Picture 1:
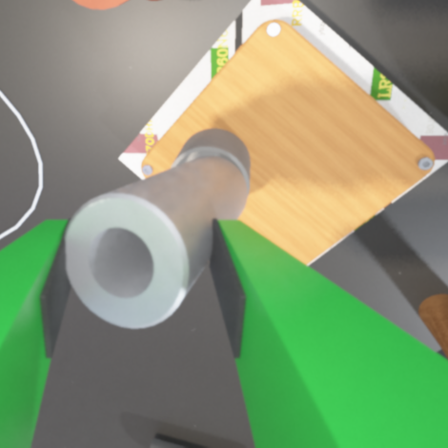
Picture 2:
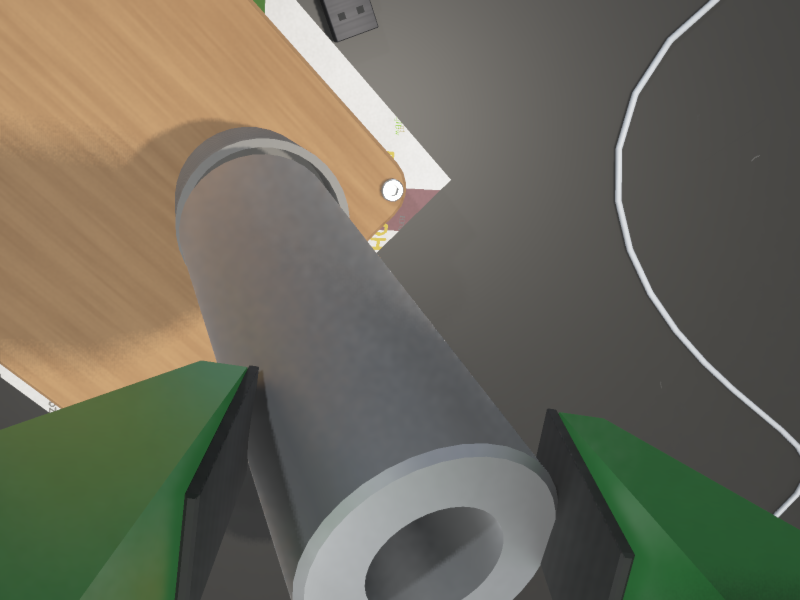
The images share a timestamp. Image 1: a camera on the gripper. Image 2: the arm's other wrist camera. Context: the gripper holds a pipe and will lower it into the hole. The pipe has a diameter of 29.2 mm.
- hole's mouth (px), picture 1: (207, 185)
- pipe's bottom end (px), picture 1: (210, 192)
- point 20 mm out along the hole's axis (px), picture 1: (201, 206)
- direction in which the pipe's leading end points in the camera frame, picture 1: [0.38, -0.11, 0.92]
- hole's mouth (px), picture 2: (265, 226)
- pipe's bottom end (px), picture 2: (259, 229)
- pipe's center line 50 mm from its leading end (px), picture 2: (338, 379)
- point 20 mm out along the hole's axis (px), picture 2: (278, 249)
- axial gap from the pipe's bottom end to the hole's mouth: 5.4 mm
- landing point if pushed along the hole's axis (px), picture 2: (256, 223)
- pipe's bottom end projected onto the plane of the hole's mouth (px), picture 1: (211, 186)
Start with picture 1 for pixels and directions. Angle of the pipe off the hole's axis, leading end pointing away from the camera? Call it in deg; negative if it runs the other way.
10
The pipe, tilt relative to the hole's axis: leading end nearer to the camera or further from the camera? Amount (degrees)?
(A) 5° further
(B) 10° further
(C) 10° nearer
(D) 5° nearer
B
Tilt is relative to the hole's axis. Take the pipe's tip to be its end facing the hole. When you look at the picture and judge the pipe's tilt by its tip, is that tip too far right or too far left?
The tip is too far right.
